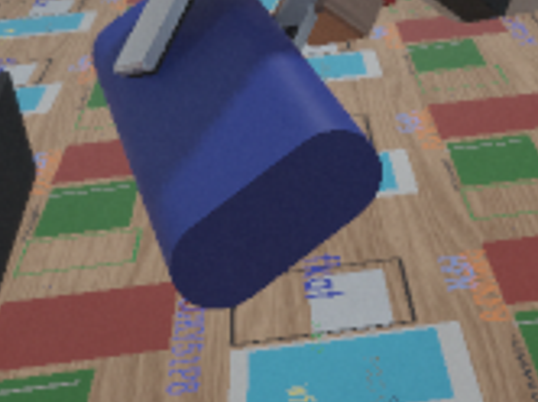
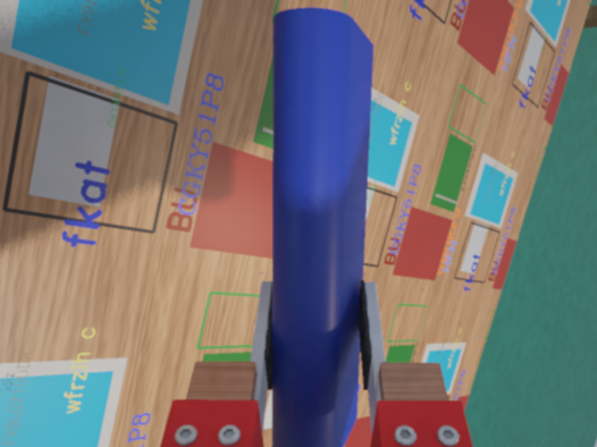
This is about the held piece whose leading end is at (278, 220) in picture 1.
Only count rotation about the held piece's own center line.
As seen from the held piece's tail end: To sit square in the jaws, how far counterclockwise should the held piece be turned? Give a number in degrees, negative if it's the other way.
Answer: -17
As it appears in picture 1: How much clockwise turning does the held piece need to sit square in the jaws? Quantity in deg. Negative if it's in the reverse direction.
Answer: -17
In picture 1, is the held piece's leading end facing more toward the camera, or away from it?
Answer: Toward
